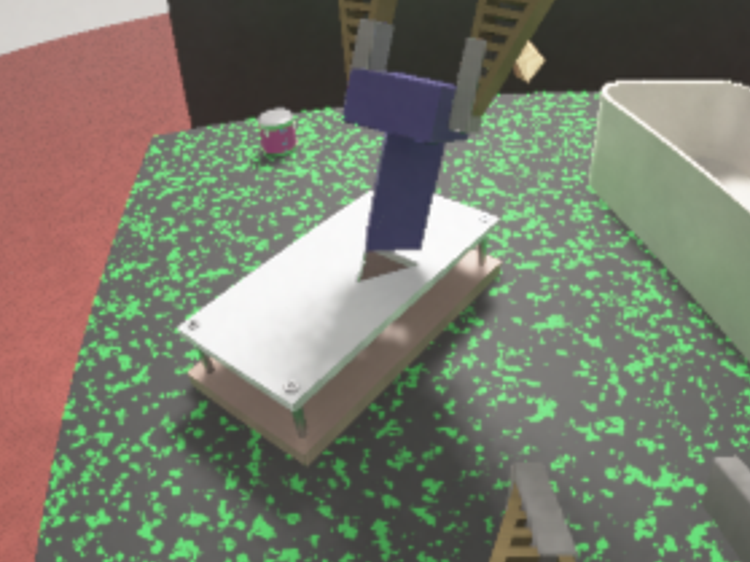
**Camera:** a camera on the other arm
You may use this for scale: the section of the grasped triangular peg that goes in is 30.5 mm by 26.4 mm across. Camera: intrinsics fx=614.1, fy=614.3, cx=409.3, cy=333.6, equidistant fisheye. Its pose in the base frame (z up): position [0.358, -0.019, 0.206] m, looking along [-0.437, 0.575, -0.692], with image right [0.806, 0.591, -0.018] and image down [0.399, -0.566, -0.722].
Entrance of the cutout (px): [381, 261]
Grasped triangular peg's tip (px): [383, 244]
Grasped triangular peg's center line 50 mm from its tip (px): [405, 136]
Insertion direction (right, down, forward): [0.02, 0.72, 0.69]
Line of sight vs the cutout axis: 53°
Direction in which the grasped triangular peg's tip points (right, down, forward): [-0.20, 0.88, 0.43]
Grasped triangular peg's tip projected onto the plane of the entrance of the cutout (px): [384, 259]
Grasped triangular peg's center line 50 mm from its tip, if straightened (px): [378, 145]

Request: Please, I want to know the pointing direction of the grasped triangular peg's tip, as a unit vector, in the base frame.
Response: [0.01, -0.37, -0.93]

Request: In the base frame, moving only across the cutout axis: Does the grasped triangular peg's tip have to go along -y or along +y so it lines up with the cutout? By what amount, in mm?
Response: -y, 1.9 mm

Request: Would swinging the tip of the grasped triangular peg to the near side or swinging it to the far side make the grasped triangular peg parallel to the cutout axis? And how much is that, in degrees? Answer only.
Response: Far side, 17°

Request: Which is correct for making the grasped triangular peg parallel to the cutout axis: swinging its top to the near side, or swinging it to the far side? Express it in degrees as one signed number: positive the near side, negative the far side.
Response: +17

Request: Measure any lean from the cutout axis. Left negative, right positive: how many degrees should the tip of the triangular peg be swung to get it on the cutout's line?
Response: 14°

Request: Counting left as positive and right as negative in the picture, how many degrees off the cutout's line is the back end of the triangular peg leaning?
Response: -14°

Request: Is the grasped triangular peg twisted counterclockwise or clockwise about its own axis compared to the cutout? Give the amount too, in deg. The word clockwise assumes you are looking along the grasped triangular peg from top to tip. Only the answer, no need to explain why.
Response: Counterclockwise, 8°

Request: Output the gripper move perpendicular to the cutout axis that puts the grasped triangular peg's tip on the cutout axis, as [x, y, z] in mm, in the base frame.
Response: [-0.4, -1.9, 0.0]
